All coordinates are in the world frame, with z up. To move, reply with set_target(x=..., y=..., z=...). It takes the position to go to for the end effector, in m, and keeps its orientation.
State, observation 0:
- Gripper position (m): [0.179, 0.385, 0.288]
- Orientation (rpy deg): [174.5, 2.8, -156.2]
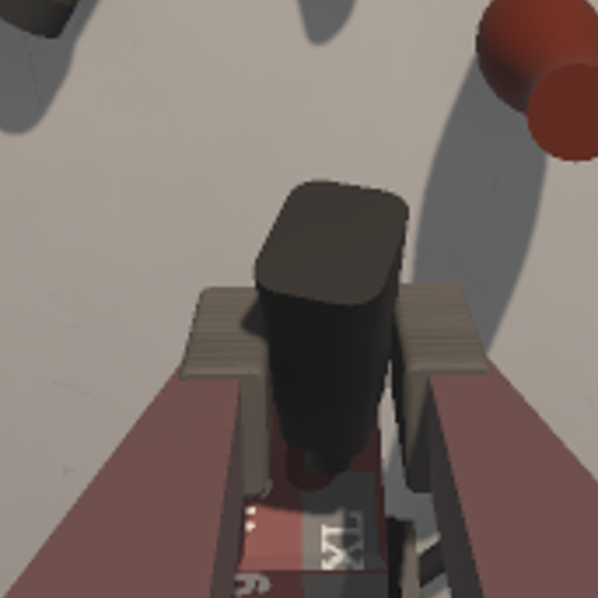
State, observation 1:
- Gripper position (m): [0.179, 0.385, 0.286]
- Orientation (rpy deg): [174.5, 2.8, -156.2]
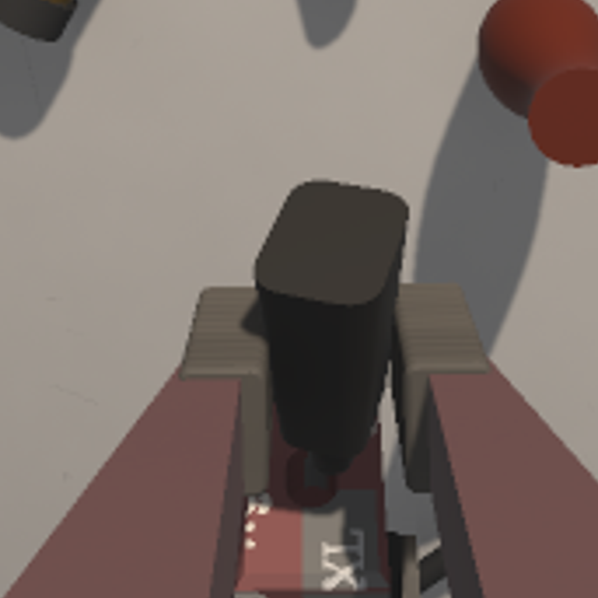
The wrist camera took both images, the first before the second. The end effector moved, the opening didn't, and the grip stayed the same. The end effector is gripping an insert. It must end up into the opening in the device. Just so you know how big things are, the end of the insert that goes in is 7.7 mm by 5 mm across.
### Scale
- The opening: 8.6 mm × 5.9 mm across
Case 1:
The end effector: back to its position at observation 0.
set_target(x=0.179, y=0.385, z=0.288)
